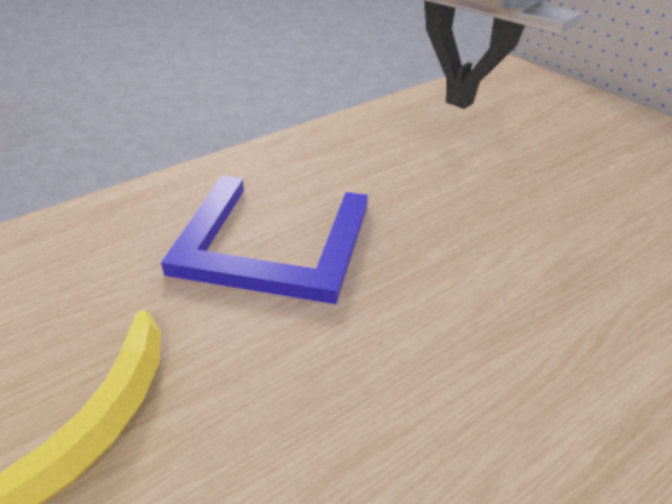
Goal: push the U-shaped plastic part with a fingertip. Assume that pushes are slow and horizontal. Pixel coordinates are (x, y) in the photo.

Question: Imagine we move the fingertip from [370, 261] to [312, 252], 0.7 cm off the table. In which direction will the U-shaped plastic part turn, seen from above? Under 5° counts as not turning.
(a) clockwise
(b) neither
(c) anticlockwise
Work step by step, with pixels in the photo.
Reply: In the photo, it goes mostly left.
The center of mass is at [267, 243].
The push's line passes through the center of mass.
Pushing left, through the center of mass, slides it with almost no turn.
Answer: b
